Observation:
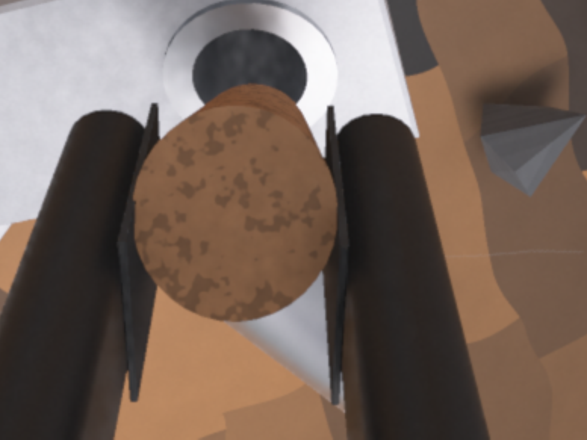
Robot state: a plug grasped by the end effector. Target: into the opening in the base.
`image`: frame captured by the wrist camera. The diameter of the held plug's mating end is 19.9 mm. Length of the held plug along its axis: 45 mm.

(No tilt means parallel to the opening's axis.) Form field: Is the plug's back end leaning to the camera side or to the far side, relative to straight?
The back end leans 34° to the camera side.
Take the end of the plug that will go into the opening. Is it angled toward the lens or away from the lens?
Away from the lens
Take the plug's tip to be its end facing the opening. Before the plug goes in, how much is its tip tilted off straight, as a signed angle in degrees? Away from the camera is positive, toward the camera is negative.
+34°
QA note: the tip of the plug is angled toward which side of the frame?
Right
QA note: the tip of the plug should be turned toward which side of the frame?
Left
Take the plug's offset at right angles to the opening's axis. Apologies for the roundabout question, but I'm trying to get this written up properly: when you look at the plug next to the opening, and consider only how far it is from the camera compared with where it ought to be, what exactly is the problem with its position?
It's too far from the camera
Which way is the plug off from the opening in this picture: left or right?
right
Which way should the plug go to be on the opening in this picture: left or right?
left
